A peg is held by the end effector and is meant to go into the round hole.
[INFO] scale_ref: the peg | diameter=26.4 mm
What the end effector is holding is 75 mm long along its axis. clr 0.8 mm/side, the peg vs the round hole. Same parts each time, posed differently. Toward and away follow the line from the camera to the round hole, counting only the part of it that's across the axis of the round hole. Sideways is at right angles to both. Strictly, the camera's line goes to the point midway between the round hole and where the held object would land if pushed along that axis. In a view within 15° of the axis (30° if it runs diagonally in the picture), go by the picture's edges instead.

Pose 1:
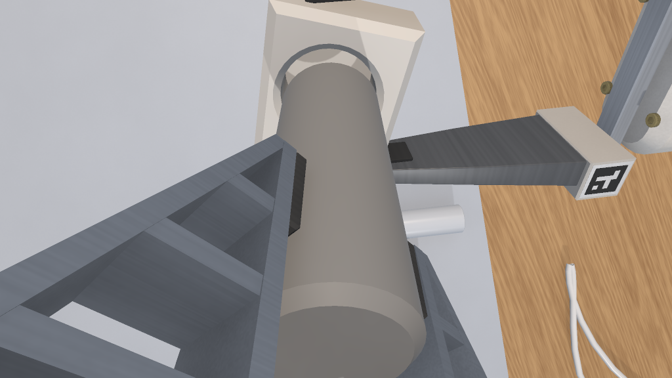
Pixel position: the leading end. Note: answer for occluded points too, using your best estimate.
(330, 105)
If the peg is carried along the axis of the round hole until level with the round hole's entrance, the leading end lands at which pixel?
(330, 98)
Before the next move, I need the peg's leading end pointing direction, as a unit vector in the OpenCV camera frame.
[-0.02, -0.62, 0.79]

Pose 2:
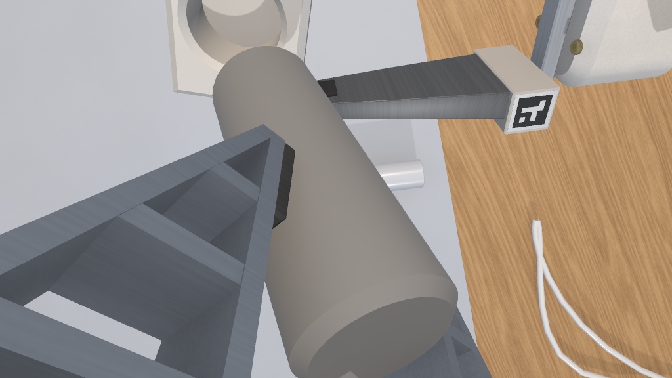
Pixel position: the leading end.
(263, 91)
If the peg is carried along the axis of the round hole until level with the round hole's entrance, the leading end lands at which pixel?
(274, 55)
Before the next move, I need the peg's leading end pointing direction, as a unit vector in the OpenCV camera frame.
[-0.35, -0.64, 0.68]

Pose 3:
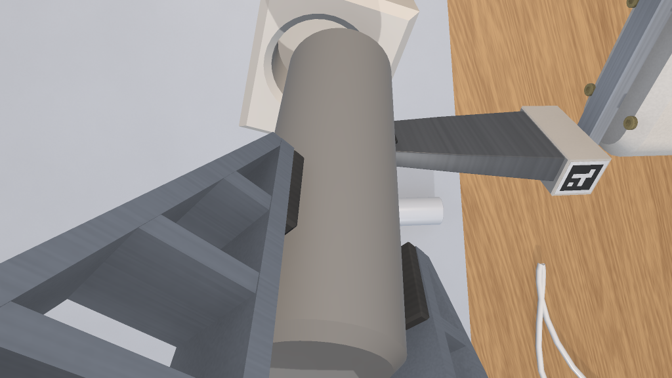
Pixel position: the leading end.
(340, 71)
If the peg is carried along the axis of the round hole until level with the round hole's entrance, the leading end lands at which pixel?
(339, 55)
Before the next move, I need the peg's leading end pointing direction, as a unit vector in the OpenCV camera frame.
[0.05, -0.77, 0.64]

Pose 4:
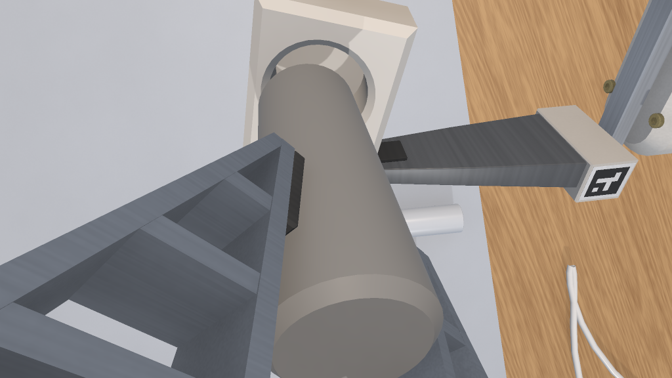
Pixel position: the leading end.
(306, 107)
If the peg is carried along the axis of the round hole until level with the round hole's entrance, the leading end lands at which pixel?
(306, 103)
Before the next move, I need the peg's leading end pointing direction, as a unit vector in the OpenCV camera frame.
[-0.14, -0.60, 0.79]

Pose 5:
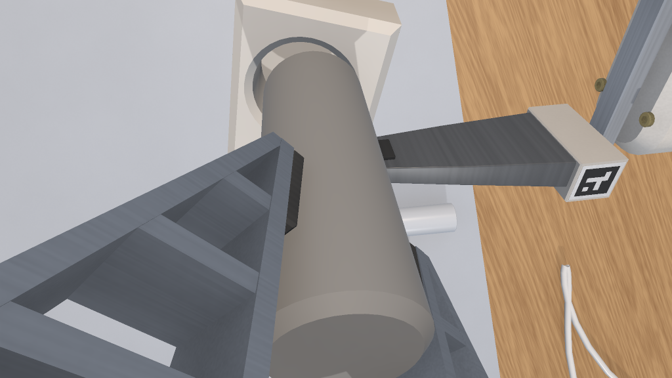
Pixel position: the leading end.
(312, 94)
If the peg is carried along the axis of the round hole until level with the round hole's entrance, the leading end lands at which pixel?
(312, 92)
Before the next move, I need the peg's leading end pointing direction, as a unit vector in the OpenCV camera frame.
[-0.10, -0.66, 0.74]

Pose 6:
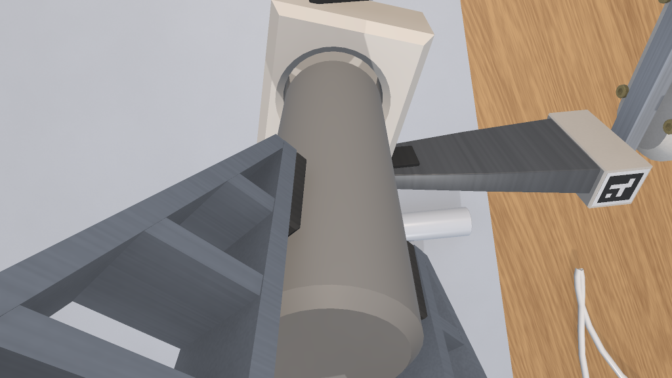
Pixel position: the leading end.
(333, 103)
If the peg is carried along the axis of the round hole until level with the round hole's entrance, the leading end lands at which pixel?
(333, 103)
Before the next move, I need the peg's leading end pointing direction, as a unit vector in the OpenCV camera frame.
[0.00, -0.63, 0.78]

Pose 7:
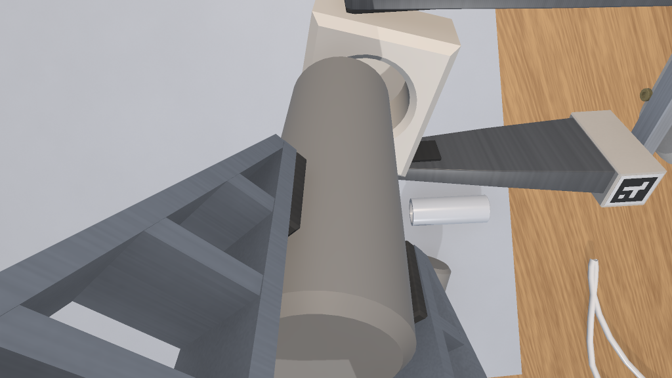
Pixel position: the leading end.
(340, 99)
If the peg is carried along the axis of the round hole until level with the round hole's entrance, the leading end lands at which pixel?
(342, 82)
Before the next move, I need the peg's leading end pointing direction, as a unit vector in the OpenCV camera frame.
[0.04, -0.65, 0.76]

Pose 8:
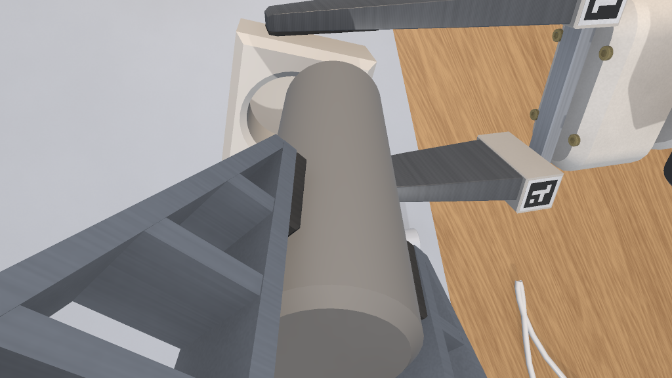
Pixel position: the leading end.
(333, 103)
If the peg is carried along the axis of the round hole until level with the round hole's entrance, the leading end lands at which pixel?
(328, 89)
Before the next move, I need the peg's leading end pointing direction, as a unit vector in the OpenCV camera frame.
[0.00, -0.63, 0.78]
